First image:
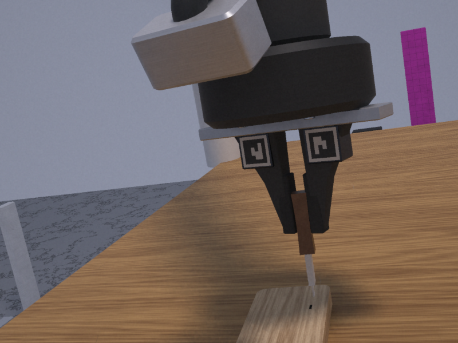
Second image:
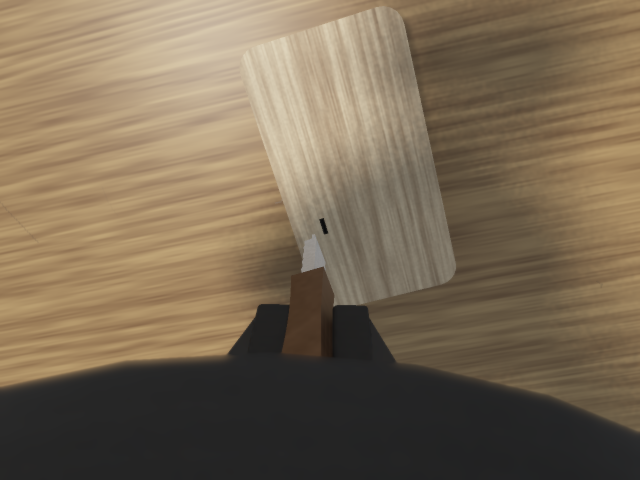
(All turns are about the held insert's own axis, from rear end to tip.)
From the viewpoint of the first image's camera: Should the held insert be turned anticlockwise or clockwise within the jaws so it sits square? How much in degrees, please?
clockwise, 19°

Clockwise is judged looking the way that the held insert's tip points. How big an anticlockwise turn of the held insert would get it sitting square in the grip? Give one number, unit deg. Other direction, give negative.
-19

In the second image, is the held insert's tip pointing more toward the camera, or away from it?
away
